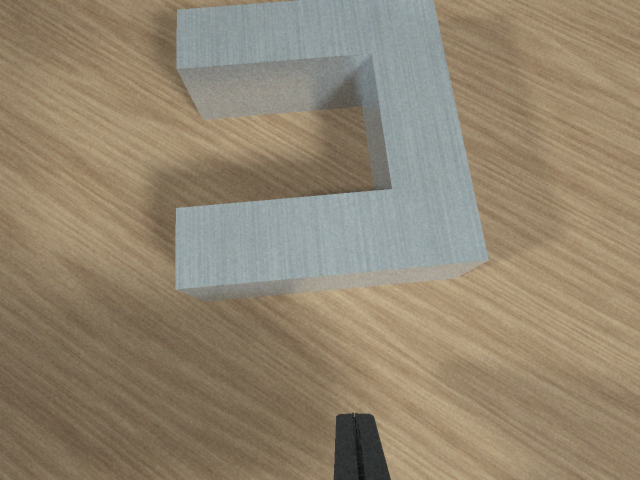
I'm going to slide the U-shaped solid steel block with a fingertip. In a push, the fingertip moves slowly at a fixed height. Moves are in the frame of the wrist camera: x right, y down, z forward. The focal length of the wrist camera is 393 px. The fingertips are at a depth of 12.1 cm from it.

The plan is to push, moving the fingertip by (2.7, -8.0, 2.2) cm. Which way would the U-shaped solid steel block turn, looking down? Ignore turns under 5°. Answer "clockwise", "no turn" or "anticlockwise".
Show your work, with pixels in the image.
The push goes from (354, 418) to (422, 171).
In the image, it goes mostly up.
The center of mass is at (337, 144). Projected to the push's height, it's at (339, 129).
The push's line passes right of the center of mass.
Pushing up, right of the center of mass, turns it counterclockwise.
Answer: anticlockwise
